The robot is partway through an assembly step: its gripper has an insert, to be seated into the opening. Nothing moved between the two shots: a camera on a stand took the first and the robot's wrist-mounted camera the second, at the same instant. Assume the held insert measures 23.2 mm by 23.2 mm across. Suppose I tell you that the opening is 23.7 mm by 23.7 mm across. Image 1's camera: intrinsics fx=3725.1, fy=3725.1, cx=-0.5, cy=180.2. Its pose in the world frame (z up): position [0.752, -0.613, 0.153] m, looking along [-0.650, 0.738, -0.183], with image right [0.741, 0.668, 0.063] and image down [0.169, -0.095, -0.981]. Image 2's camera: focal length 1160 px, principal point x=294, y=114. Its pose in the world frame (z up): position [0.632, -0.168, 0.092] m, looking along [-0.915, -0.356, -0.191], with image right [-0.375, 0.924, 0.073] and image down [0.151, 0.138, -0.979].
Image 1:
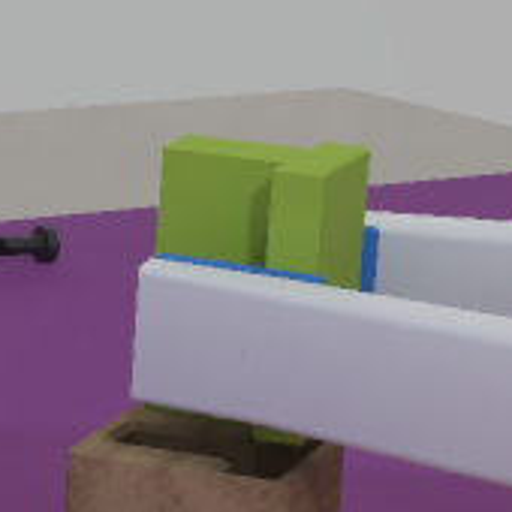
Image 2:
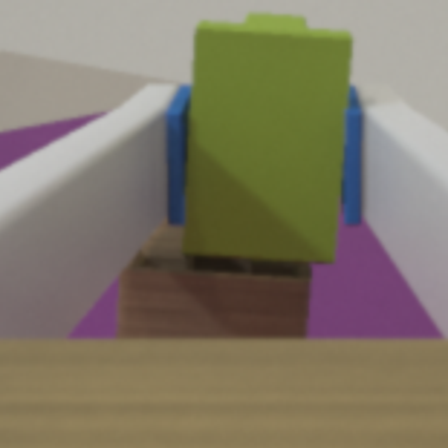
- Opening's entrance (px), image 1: x=209, y=443
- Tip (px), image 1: x=240, y=416
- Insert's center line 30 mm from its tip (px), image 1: x=257, y=190
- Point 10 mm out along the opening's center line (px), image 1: x=214, y=368
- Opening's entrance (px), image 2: x=221, y=246
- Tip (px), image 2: x=260, y=238
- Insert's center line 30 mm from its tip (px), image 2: x=273, y=55
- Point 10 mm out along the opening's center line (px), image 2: x=224, y=188
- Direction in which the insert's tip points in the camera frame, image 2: [-0.07, 0.98, 0.19]
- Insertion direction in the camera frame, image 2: [-0.07, 0.98, 0.19]
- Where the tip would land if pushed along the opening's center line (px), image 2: x=259, y=253
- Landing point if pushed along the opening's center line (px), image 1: x=238, y=435
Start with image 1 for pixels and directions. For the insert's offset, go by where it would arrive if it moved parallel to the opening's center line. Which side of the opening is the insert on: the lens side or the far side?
the far side
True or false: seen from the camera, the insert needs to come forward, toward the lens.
True
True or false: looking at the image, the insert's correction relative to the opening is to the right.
False
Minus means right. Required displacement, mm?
4 mm
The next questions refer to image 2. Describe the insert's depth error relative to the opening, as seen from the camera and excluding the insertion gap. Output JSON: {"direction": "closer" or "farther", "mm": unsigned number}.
{"direction": "closer", "mm": 2}
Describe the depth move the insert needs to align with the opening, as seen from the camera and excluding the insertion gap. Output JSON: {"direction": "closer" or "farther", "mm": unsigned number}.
{"direction": "farther", "mm": 2}
